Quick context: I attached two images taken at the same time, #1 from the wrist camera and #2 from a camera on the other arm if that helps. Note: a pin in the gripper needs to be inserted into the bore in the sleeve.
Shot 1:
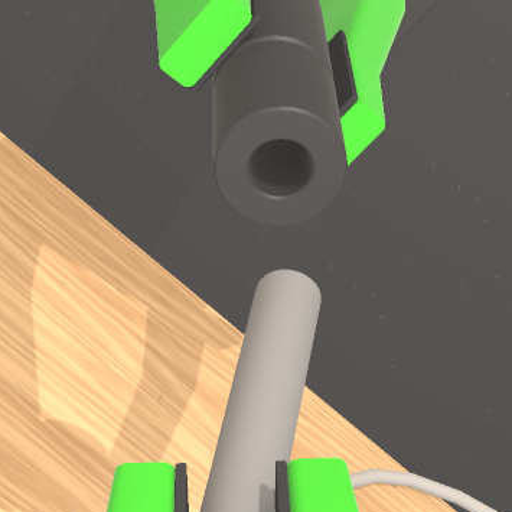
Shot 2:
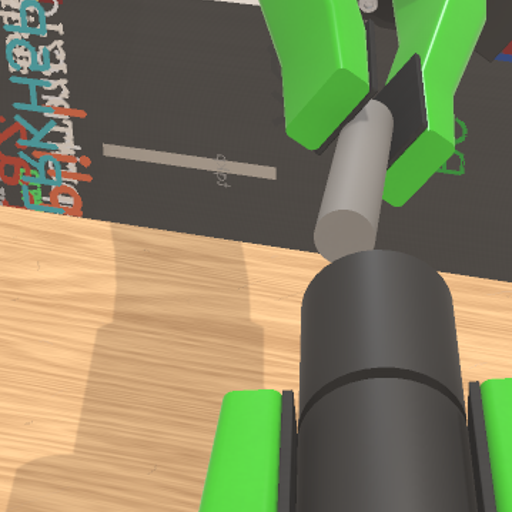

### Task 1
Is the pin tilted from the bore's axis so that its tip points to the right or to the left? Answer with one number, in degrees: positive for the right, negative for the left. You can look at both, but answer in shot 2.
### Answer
-5
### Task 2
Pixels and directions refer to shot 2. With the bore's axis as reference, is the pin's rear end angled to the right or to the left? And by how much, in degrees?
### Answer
5° right
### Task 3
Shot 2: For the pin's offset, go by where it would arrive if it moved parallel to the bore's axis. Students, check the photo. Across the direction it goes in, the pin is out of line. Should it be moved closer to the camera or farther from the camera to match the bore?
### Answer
Closer
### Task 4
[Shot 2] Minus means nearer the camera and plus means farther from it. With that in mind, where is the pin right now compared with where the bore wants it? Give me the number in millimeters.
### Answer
+5.2 mm
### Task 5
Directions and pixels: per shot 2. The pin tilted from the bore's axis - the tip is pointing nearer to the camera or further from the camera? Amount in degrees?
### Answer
11° nearer
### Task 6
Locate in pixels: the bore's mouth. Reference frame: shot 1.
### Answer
[280, 169]
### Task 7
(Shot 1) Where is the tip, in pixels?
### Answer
[288, 295]
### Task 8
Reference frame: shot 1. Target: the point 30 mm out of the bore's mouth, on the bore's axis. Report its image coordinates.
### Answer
[290, 277]
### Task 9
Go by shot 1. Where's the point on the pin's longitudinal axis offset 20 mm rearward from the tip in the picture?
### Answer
[267, 390]
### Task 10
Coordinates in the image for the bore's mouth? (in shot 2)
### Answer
[377, 309]
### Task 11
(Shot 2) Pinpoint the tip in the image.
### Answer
[344, 238]
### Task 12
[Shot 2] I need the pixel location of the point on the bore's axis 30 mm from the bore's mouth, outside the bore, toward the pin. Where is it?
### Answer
[371, 189]
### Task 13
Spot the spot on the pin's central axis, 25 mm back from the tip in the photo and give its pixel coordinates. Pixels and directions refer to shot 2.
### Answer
[357, 177]
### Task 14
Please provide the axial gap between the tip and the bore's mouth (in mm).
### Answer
24.6
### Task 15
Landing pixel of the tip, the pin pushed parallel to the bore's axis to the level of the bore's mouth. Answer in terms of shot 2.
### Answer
[346, 339]
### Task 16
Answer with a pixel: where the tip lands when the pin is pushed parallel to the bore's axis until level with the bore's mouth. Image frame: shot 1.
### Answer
[280, 207]
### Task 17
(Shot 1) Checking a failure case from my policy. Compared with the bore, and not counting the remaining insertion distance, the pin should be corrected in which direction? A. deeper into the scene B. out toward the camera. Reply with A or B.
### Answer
B
